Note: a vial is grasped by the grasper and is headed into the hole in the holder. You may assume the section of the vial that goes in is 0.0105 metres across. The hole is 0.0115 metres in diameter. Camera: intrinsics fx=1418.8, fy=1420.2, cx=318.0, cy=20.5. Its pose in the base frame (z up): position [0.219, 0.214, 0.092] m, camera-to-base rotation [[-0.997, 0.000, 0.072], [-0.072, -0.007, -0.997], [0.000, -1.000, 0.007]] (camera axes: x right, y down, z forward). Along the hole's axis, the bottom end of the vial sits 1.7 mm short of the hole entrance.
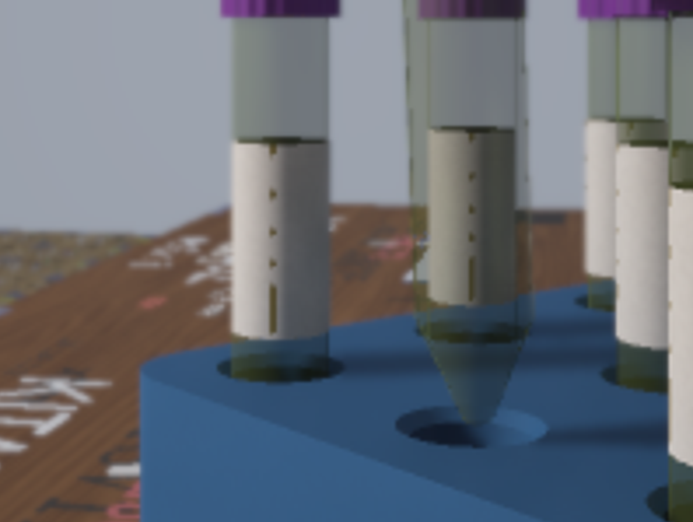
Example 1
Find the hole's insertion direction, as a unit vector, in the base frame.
[0.00, 0.00, -1.00]
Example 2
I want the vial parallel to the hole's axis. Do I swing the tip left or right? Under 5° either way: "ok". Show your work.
Tip at [477, 419]
30 mm back along its center line: [466, 85]
If it were straight, that would be at [477, 82]
The difference has a component of 11.5 px left
At about 11.38 px/mm, that's 11.5 / 11.38 = 1.0 mm
Its rear end leans asin(1.0 / 30) = 2° that way, so its tip points right
Answer: ok
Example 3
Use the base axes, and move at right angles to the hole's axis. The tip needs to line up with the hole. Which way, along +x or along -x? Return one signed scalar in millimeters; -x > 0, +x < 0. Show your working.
Move right ≈ -0.6 mm, along [-1.00, 0.04, 0.00]
Move to the far side ≈ 4.5 mm, along [-0.04, -1.00, 0.00]
x: -0.6 × -1.0 + 4.5 × -0.04 = 0.4 mm
Answer: -0.4
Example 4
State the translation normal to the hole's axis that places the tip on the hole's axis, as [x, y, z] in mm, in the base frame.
[0.5, -4.5, 0.0]
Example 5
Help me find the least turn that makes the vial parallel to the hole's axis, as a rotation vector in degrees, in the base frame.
[5, -2, 0]
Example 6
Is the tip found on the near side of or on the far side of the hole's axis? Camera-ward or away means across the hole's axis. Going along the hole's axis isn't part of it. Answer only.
Near side
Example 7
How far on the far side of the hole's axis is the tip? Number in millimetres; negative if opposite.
-4.5
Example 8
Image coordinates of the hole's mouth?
[470, 425]
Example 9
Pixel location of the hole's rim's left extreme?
[408, 423]
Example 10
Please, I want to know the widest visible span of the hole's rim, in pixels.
125 px
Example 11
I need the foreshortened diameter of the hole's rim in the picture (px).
34 px
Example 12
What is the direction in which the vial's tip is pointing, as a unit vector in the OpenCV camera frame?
[0.04, 1.00, 0.07]
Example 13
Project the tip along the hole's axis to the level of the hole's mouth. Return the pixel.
[477, 439]
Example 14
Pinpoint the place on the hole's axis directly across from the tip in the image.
[470, 406]
